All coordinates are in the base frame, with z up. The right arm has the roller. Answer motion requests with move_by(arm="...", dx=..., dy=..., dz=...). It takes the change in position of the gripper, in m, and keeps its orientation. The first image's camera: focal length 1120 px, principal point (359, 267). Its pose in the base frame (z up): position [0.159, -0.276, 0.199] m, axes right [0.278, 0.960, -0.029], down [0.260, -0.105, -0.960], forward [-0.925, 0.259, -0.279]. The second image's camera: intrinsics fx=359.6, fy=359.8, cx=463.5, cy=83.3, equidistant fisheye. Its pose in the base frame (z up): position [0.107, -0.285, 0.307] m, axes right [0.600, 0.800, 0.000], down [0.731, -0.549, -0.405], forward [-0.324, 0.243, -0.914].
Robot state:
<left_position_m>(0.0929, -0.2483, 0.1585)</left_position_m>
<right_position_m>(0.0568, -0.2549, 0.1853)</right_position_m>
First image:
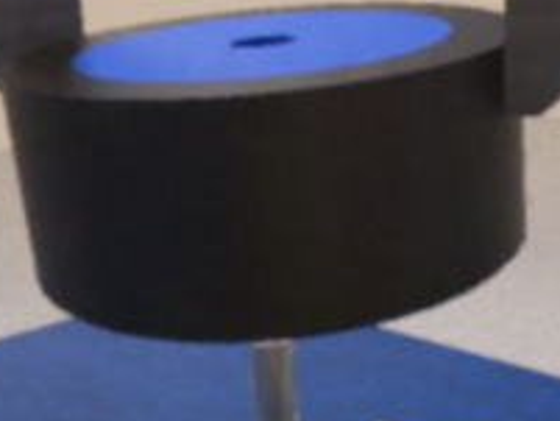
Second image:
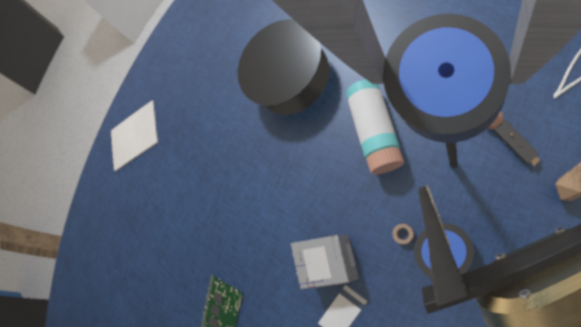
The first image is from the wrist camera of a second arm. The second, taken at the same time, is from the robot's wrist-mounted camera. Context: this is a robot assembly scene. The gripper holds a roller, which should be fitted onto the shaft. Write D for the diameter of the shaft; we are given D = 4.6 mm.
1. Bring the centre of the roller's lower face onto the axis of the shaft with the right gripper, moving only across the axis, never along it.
move_by(arm="right", dx=-0.0030, dy=-0.0012, dz=0.0000)
